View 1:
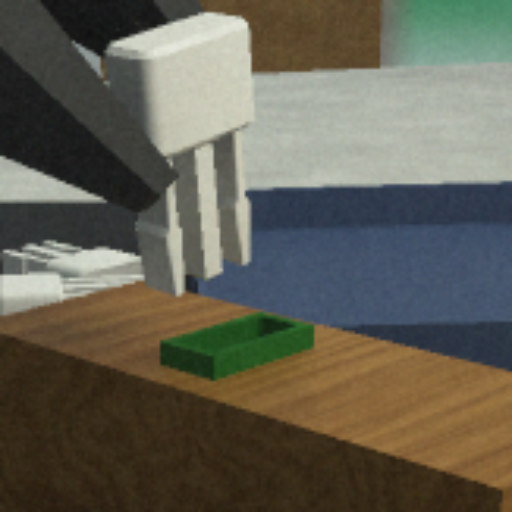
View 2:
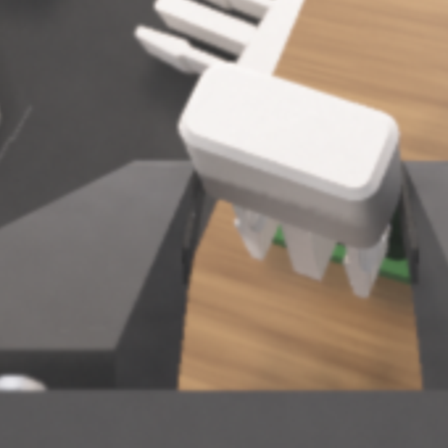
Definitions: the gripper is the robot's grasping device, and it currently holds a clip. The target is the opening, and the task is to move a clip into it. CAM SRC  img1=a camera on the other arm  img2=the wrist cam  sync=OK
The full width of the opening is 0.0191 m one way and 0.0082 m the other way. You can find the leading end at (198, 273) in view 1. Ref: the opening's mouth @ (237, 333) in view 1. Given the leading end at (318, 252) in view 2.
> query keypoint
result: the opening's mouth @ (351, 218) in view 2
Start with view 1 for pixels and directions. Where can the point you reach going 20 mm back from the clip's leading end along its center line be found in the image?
(187, 151)
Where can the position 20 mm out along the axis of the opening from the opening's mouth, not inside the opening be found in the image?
(236, 205)
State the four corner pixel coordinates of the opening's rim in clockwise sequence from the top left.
(174, 341), (260, 315), (299, 325), (213, 352)
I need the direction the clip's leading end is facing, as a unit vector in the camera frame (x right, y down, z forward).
[0.09, 0.88, 0.46]
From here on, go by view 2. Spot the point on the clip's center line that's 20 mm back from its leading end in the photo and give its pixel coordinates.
(303, 193)
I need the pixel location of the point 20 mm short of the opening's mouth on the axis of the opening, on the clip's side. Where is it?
(314, 160)
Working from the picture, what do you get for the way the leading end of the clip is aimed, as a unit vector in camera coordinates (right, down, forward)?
[0.10, 0.43, 0.90]
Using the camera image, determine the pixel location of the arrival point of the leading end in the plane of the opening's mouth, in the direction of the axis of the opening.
(333, 272)
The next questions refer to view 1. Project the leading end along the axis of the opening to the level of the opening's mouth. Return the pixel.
(198, 324)
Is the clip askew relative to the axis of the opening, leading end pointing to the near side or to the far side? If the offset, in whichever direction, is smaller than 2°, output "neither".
Far side
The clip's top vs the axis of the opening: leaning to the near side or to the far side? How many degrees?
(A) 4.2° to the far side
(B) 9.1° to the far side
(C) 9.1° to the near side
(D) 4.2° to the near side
C
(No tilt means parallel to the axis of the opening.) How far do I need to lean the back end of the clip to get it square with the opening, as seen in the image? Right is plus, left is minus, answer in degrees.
3.7°
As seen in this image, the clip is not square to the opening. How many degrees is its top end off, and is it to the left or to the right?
3.7 degrees, to the left
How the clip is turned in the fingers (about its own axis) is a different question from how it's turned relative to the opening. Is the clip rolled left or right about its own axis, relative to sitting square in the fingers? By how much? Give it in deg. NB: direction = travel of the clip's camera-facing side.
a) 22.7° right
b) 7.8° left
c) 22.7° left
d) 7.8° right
c
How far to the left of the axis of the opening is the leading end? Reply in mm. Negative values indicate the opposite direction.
6.0
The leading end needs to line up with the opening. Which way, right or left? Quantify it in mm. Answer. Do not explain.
6.0 mm right
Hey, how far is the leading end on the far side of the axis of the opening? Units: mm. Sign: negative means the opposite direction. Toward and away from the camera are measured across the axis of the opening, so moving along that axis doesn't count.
5.3
